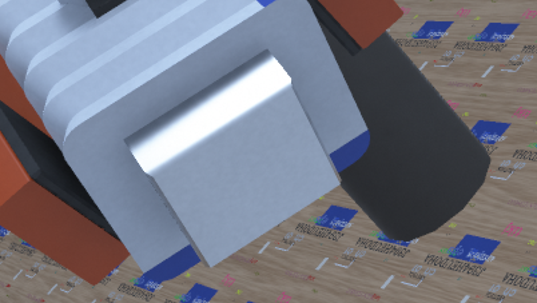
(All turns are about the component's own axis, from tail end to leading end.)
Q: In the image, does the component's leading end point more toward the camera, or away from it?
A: toward
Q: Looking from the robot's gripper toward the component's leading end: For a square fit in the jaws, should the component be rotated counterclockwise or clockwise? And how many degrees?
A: 13° clockwise
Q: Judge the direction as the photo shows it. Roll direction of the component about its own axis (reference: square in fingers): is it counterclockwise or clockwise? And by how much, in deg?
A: 13° clockwise
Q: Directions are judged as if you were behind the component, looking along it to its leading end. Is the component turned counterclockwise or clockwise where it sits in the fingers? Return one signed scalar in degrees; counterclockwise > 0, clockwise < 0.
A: 13
